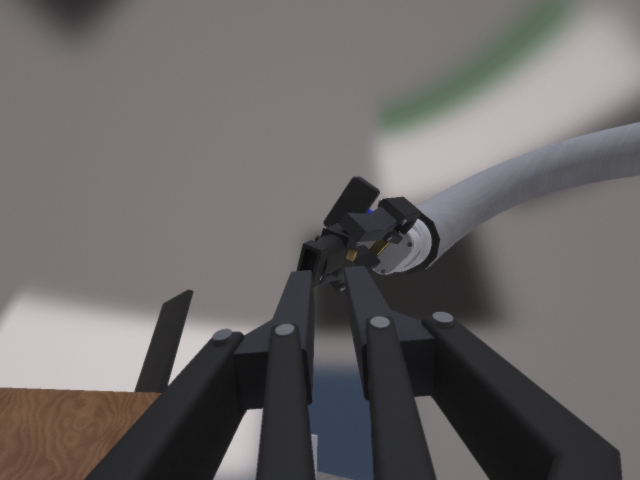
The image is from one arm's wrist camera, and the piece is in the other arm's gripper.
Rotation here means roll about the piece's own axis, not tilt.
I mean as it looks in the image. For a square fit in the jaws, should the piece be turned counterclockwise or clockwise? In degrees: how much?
clockwise, 23 deg
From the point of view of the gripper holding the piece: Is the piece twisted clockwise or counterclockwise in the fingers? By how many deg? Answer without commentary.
clockwise, 23 deg
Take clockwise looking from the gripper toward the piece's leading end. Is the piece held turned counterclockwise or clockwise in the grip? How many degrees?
clockwise, 23 deg
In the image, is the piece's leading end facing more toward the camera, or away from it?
toward
